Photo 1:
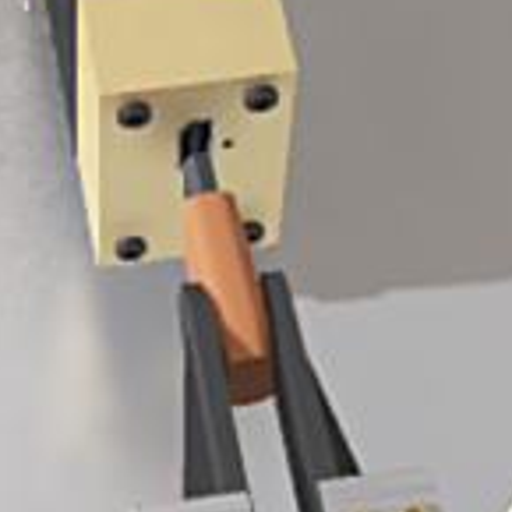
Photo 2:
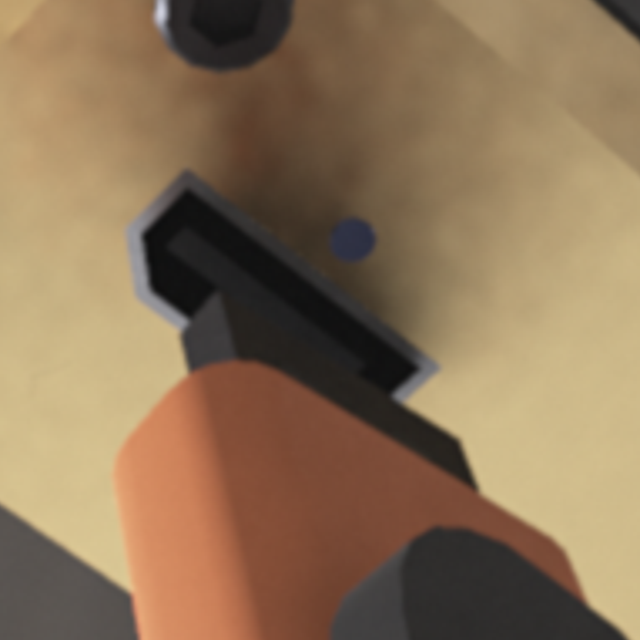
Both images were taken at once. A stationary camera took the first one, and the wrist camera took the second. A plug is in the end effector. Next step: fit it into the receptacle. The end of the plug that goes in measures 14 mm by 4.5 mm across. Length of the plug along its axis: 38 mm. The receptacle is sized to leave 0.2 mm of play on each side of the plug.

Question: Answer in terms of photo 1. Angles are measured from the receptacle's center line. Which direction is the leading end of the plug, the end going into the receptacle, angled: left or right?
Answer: left

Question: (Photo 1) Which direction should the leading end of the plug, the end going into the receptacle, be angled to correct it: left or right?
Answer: right

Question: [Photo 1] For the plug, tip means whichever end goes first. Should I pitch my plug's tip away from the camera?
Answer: Yes.

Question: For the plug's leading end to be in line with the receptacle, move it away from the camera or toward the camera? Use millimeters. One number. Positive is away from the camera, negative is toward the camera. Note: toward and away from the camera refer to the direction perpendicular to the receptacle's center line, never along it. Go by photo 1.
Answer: -2.3

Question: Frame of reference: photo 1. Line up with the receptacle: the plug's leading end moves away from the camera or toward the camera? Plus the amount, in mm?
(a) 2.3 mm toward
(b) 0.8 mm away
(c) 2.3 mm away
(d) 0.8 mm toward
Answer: a

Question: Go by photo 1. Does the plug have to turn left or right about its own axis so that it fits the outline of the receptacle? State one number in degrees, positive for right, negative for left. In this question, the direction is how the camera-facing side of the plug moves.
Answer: 4

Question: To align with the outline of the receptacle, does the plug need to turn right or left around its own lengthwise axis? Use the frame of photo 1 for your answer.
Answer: Right
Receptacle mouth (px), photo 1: x=195, y=147
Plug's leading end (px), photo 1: x=196, y=175
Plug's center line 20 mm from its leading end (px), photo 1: x=224, y=281
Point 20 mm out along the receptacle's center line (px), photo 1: x=217, y=250
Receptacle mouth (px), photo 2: x=268, y=316
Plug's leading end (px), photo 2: x=308, y=398
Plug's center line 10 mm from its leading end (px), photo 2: x=349, y=536
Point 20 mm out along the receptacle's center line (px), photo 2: x=309, y=595
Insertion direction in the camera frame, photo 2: [0.02, -0.58, 0.81]
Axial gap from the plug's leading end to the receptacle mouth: 3.8 mm
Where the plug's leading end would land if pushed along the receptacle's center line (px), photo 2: x=300, y=352
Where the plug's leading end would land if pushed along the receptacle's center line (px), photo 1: x=192, y=156

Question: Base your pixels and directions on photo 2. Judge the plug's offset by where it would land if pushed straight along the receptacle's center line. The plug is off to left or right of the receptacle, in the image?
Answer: Right
